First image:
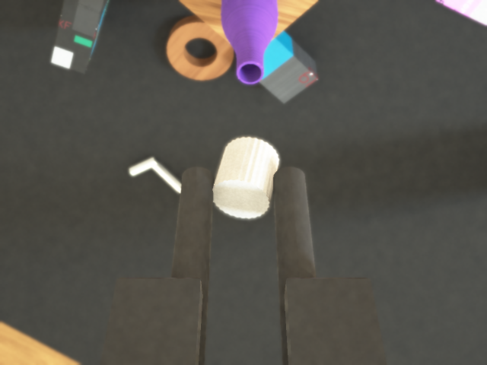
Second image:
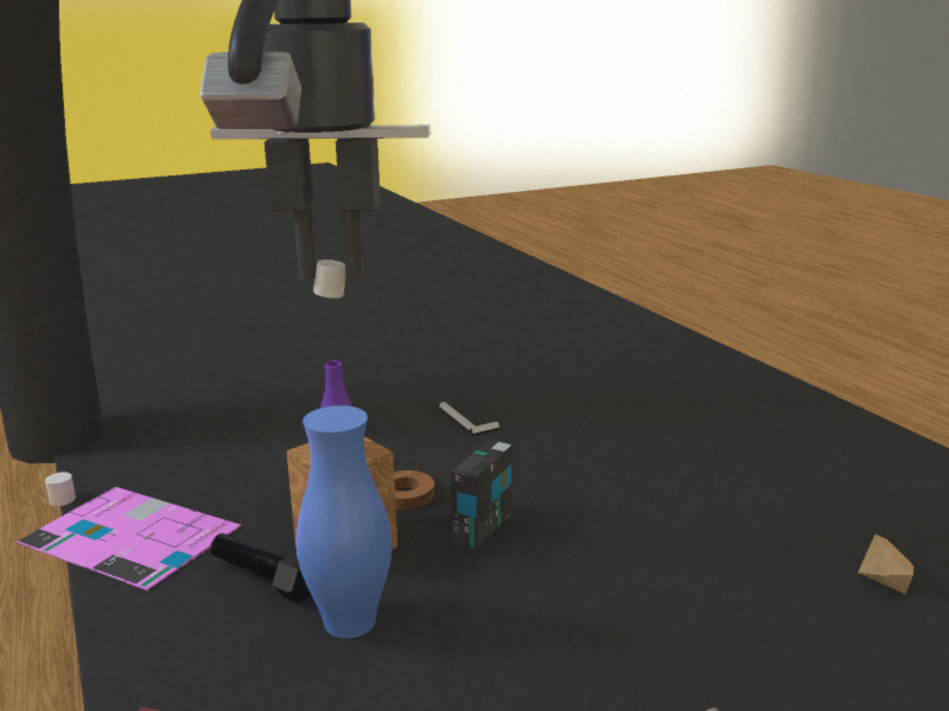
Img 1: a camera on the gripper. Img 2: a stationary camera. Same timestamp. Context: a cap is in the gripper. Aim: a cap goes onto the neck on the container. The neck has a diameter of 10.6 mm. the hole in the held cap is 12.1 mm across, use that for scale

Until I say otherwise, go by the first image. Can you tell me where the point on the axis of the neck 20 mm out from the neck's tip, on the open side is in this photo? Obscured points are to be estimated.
(250, 106)

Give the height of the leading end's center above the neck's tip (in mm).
45.4 mm

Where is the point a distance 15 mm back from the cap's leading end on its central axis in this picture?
(242, 192)

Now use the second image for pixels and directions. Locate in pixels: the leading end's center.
(328, 293)

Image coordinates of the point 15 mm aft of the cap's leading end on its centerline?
(331, 269)

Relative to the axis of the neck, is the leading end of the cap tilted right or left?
Left

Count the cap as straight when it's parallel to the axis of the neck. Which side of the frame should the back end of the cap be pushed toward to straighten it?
Left

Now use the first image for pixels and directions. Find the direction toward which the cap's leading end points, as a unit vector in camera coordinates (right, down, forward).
[0.20, -0.74, 0.65]

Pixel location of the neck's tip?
(250, 73)

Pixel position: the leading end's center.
(251, 157)

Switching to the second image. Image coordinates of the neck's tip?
(333, 363)

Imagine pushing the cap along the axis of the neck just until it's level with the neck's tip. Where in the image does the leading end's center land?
(333, 363)

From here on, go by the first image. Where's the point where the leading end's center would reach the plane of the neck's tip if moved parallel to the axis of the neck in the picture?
(250, 74)

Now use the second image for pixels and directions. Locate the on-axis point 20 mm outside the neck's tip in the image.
(331, 333)

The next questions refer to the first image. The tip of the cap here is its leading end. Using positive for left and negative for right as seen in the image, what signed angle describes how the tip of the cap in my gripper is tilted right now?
-11°
